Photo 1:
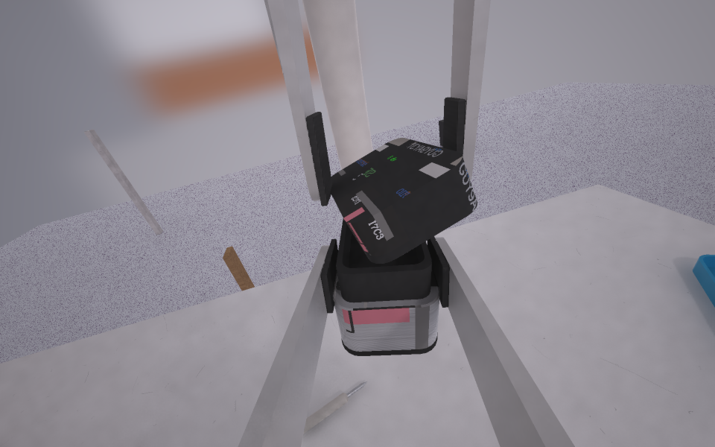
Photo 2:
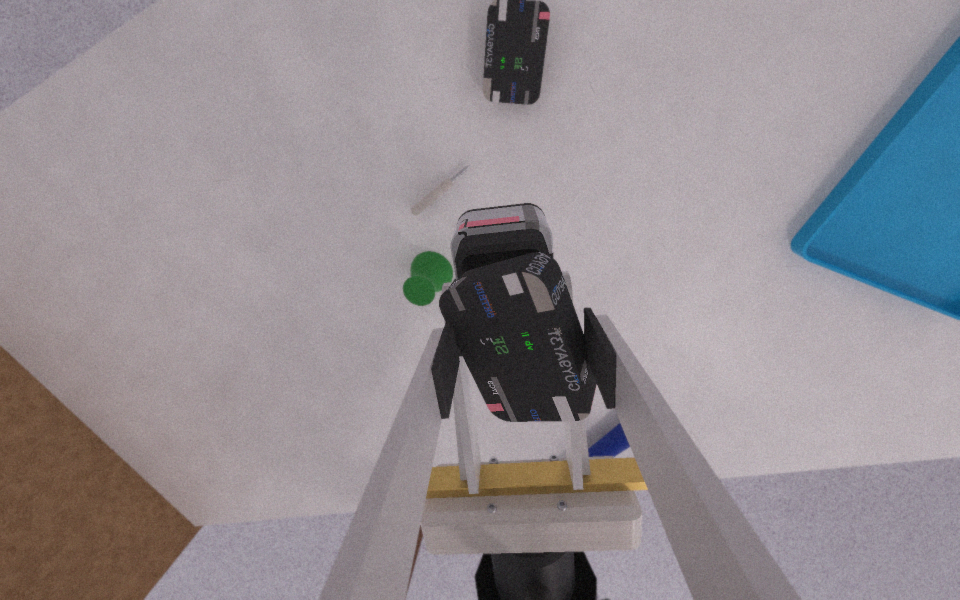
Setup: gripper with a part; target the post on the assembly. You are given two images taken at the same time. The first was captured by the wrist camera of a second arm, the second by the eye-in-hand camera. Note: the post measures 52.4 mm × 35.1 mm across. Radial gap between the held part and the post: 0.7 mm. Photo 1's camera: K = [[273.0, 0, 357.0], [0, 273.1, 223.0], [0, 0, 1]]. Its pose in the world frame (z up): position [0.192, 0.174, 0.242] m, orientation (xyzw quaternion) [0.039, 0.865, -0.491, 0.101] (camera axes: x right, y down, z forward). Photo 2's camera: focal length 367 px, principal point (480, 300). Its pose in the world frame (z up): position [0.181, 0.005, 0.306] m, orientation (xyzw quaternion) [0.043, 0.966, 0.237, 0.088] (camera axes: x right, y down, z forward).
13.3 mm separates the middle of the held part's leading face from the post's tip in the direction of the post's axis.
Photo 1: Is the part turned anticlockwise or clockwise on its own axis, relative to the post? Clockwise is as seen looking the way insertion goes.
anticlockwise

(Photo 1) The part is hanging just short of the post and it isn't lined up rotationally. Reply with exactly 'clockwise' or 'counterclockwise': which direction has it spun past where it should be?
counterclockwise

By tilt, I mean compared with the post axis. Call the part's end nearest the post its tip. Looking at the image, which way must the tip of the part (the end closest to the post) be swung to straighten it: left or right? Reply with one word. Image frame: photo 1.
left

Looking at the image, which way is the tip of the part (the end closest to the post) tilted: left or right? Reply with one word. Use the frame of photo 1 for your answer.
right

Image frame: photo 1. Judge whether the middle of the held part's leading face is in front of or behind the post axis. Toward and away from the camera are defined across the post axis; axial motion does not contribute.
in front

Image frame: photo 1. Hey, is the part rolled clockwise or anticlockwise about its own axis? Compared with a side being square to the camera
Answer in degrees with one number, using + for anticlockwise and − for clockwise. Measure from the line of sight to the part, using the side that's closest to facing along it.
10

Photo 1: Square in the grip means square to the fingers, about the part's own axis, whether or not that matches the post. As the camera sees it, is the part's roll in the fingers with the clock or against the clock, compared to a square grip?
against the clock
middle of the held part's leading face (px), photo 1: (397, 207)
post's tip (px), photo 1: (380, 231)
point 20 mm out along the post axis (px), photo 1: (377, 189)
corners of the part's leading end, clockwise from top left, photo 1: (341, 208), (411, 167), (488, 204), (375, 272)
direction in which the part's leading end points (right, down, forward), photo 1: [0.46, 0.77, 0.45]
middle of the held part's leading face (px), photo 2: (527, 330)
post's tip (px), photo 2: (506, 306)
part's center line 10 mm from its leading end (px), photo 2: (519, 345)
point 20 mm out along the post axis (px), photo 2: (507, 333)
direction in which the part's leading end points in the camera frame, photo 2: [0.40, -0.46, 0.79]
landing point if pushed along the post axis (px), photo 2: (525, 312)
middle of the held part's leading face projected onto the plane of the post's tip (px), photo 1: (398, 235)

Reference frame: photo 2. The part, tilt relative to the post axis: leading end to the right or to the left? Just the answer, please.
right

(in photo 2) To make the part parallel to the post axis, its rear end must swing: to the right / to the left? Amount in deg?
21° right
